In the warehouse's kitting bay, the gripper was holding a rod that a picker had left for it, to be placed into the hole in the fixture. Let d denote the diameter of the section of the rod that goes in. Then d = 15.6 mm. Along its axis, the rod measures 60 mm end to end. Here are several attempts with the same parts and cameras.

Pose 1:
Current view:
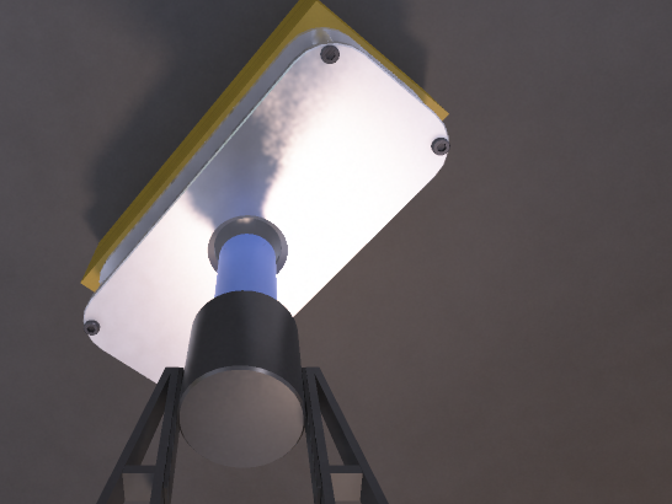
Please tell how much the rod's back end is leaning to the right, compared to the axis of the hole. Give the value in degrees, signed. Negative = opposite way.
-1

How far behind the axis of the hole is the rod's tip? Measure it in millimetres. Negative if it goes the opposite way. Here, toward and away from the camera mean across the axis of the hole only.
+0.8

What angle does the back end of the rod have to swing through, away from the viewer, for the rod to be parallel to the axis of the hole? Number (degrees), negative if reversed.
+1

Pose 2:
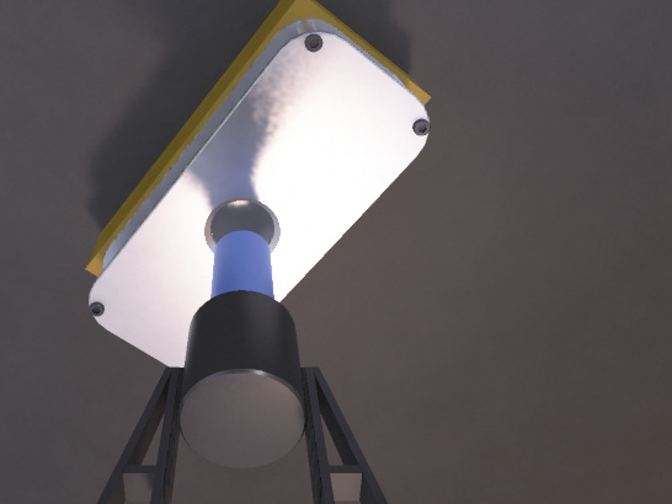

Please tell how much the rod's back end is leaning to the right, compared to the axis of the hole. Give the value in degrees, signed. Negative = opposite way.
0

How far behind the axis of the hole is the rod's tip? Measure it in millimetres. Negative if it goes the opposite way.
0.0

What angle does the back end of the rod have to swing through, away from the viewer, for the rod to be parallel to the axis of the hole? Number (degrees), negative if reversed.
0
